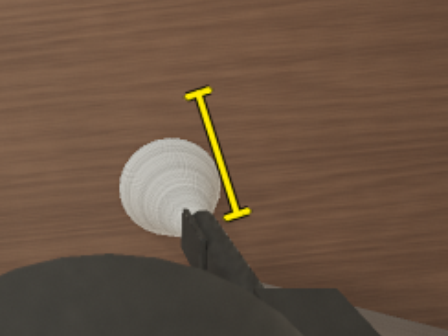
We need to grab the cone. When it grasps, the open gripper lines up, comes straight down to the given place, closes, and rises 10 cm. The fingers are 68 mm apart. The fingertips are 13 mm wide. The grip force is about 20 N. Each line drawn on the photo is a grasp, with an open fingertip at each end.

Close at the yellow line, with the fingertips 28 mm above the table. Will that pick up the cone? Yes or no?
No
